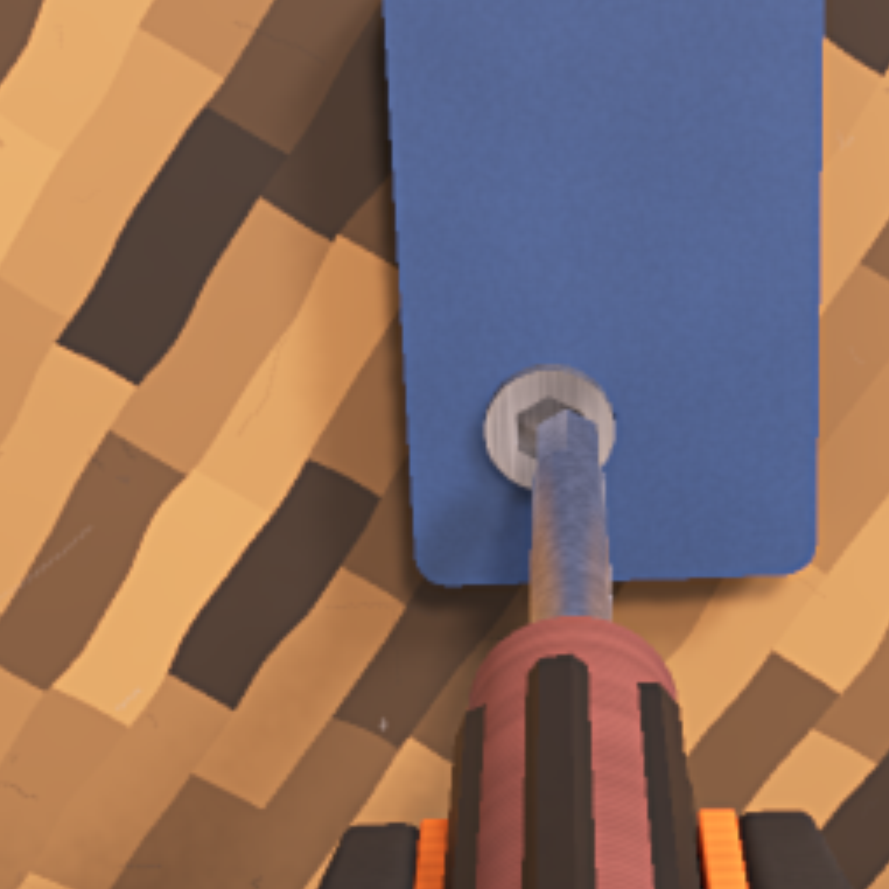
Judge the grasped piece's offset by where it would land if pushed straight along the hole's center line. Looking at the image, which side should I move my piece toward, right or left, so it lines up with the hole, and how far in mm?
Left, 1.6 mm
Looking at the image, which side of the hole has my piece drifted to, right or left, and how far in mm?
Right, 1.6 mm
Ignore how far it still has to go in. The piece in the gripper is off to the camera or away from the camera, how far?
To the camera, 1.7 mm.
